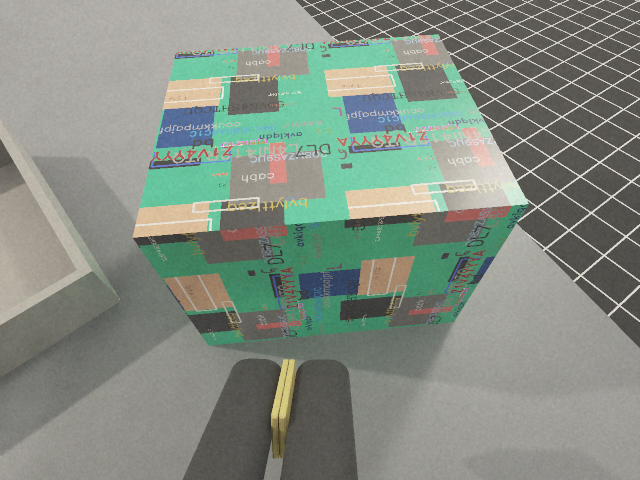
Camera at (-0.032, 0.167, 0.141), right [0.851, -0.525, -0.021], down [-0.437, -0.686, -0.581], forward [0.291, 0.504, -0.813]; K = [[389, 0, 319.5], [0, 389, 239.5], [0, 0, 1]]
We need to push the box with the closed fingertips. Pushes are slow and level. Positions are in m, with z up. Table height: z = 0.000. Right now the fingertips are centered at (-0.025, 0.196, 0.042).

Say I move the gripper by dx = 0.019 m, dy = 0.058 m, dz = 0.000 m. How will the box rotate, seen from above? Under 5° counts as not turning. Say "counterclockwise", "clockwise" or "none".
clockwise
